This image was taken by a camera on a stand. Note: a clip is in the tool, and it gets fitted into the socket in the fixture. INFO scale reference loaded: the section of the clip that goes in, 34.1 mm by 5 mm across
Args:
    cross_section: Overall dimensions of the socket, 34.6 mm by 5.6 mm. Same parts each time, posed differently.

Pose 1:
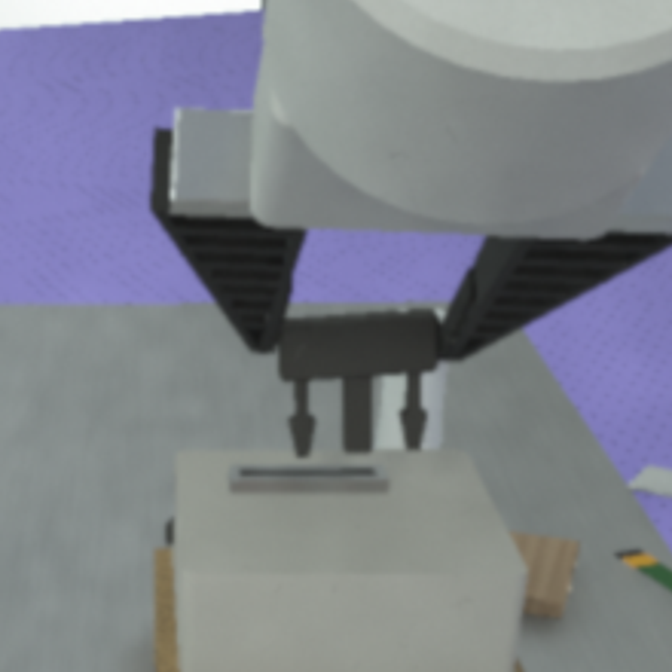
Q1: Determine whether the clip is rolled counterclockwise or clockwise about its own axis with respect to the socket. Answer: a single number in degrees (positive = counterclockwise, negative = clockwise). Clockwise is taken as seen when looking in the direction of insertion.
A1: -1
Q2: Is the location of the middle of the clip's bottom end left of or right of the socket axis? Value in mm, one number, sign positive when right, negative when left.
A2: 11.8
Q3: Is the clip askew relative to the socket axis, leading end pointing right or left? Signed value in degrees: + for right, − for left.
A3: 4
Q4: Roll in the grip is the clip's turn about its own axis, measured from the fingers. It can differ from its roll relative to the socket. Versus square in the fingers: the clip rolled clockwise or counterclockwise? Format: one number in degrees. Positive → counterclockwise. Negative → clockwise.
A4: 0

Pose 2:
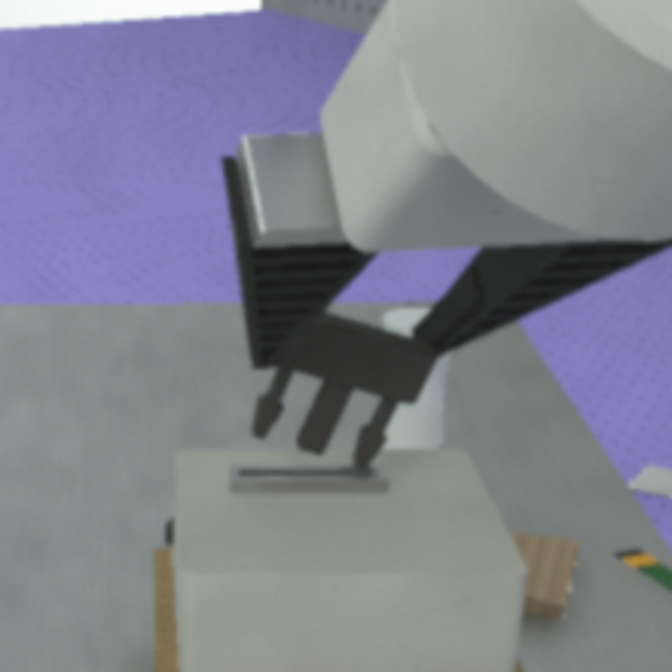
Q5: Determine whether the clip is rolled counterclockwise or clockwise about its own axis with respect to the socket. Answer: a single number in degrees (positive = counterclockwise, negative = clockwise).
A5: 0
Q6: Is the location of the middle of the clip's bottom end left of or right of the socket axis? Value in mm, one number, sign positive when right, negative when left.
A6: -0.2
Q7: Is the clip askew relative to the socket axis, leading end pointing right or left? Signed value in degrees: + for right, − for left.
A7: -19
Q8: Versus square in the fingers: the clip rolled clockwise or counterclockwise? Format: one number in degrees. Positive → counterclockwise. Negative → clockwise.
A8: -16

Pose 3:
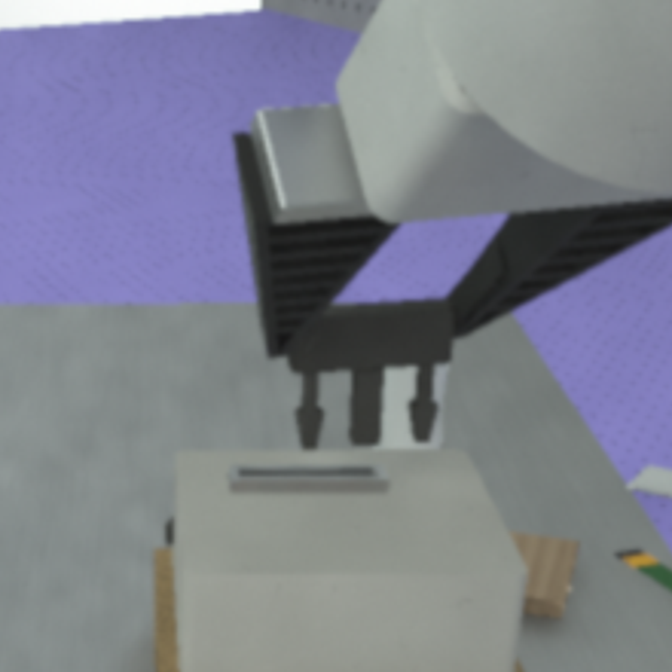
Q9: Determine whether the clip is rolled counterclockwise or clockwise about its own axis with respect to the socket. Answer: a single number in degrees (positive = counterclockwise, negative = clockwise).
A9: 4
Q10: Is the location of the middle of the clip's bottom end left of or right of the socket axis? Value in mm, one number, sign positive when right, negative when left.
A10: 13.2
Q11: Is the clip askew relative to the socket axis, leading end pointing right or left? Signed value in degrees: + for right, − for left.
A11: 1
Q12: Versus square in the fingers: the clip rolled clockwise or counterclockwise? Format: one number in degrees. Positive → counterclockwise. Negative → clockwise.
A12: -13

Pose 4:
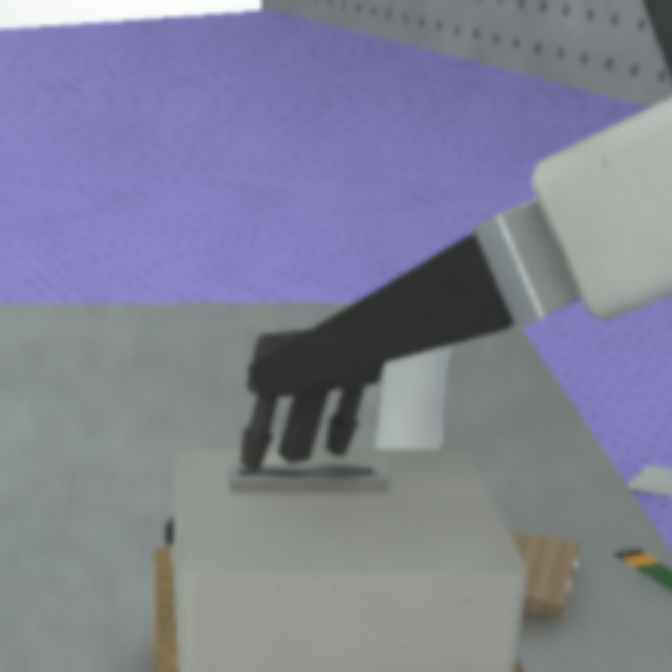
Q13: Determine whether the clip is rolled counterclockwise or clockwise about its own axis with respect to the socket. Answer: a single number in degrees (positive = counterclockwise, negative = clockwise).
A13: 33
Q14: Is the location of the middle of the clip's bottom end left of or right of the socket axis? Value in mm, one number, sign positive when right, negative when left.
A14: -3.8
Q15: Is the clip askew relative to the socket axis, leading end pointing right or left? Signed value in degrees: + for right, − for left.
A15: -11
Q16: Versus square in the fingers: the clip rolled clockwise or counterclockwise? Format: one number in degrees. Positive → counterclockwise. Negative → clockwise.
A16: -21

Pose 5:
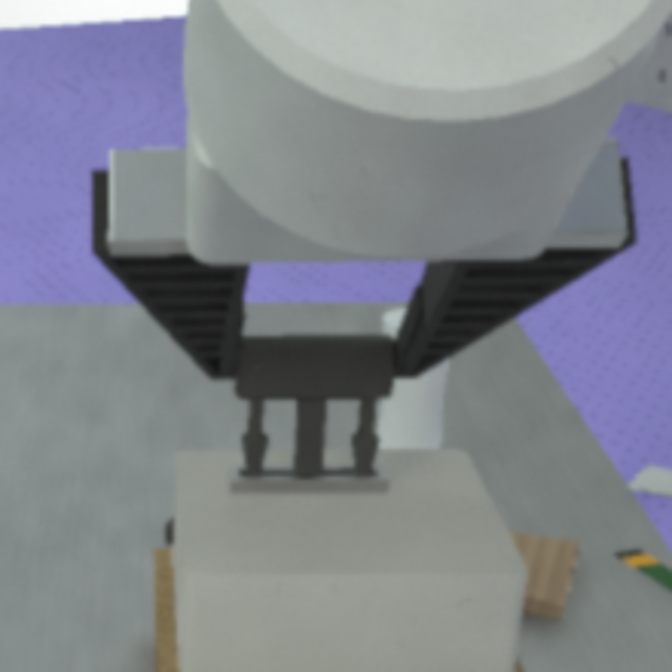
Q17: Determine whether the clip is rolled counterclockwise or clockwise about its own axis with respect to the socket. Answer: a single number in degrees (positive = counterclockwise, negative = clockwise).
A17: 0
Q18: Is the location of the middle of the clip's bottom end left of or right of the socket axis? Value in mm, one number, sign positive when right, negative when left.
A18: 0.0
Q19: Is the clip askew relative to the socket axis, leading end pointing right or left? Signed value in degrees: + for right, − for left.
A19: 0
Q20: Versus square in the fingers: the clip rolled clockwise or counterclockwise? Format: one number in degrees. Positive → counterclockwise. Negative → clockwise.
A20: 0

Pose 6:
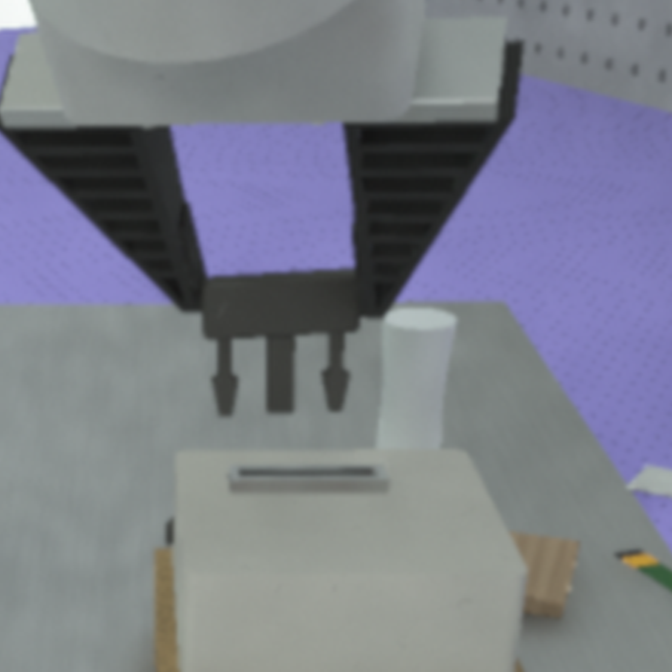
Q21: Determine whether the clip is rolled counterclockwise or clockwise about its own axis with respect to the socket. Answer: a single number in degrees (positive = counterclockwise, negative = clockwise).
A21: 1
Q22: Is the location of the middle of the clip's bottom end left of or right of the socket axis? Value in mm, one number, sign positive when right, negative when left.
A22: -7.8
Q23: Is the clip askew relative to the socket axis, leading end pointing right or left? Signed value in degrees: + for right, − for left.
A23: 2
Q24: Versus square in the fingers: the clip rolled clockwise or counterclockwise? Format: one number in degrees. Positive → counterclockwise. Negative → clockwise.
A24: 16

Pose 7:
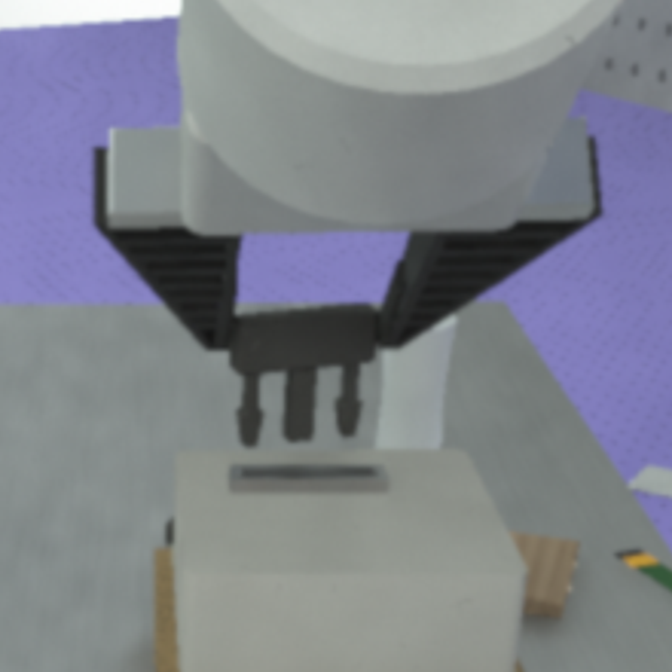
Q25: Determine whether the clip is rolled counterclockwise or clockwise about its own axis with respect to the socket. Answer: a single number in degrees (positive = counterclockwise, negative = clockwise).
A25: 15
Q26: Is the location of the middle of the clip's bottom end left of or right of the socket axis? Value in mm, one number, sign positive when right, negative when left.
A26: -3.1
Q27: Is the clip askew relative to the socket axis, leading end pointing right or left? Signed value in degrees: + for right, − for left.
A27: 0
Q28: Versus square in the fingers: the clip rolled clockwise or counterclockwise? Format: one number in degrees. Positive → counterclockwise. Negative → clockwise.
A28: 15

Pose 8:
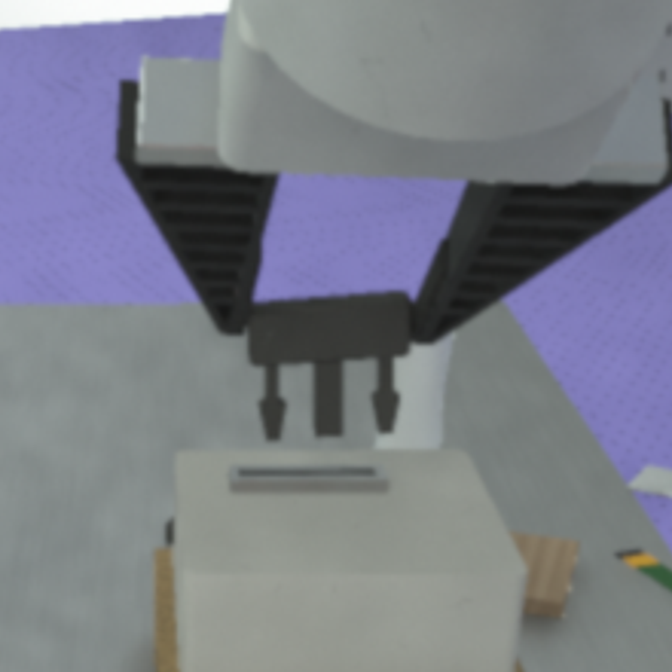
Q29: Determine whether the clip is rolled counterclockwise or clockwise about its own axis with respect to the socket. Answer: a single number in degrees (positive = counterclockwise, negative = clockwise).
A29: 0
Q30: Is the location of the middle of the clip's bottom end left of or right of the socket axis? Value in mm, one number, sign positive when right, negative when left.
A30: 4.5
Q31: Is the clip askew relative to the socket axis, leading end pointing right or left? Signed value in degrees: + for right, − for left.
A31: 3
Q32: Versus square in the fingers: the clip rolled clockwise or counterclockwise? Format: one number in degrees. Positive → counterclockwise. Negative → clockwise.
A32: 0
